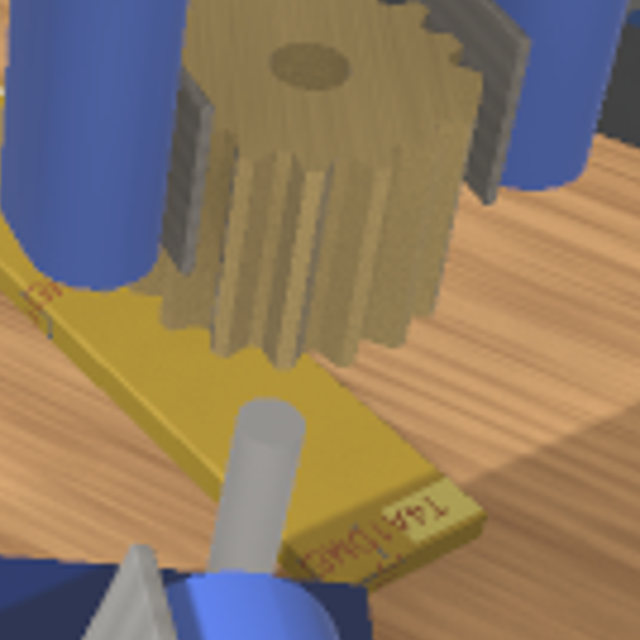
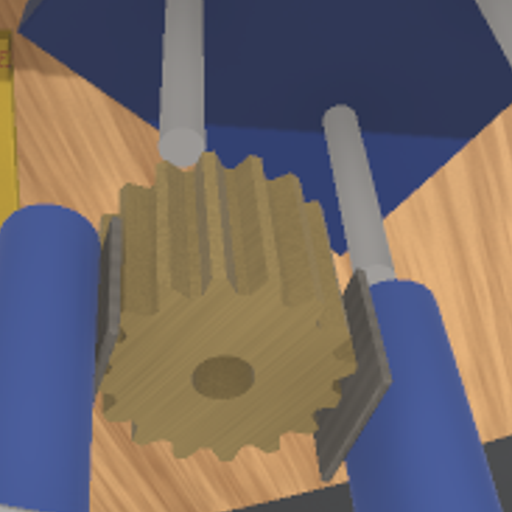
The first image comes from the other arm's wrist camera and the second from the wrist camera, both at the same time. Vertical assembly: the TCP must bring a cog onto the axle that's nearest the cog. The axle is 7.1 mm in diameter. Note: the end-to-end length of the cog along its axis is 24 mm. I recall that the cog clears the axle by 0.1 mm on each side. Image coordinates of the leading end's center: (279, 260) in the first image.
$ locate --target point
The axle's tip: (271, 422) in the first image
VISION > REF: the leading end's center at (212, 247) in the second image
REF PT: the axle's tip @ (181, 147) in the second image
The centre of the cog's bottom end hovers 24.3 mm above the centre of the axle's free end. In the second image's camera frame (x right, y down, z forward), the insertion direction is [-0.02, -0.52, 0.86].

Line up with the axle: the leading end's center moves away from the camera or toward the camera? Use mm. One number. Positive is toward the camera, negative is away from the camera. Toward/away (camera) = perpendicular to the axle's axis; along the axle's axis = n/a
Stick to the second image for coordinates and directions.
0
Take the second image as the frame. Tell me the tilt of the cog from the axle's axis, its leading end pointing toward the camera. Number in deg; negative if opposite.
0.8
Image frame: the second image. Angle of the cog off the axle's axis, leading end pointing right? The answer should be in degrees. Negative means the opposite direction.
-2.1
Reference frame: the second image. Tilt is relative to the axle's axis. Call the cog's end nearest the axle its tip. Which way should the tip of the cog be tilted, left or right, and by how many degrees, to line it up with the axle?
Right, 2.1 degrees
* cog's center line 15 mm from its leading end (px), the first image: (298, 139)
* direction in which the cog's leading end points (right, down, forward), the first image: [0.00, 0.78, 0.63]
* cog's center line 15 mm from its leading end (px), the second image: (218, 326)
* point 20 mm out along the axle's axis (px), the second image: (180, 228)
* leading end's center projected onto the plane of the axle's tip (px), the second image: (209, 146)
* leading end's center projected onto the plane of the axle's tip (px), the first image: (242, 438)
